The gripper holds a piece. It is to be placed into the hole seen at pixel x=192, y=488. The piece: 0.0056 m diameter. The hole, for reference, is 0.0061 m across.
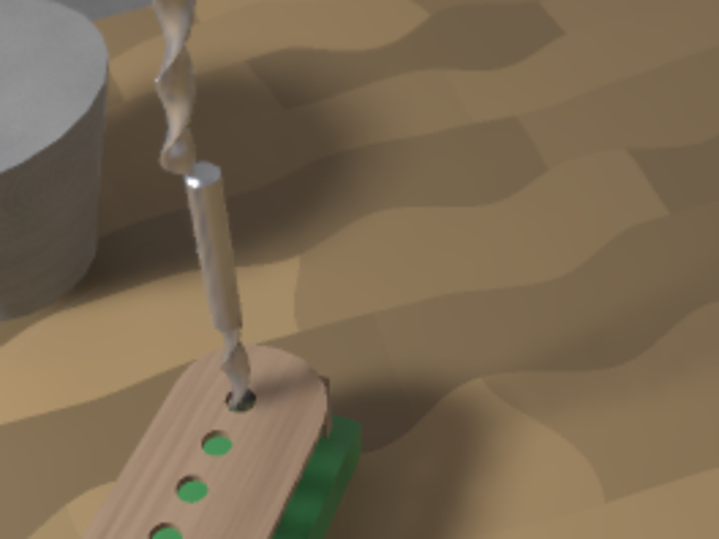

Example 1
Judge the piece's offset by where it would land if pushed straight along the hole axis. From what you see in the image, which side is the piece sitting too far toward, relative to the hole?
The right

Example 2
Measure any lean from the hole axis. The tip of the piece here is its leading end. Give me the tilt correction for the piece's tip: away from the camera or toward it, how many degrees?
Toward the camera, 7°

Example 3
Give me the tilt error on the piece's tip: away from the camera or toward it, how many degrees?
Away from the camera, 7°

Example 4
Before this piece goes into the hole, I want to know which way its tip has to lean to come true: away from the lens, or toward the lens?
Toward the lens

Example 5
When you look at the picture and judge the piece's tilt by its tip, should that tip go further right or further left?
The tip should go further right.

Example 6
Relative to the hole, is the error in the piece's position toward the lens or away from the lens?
Away from the lens
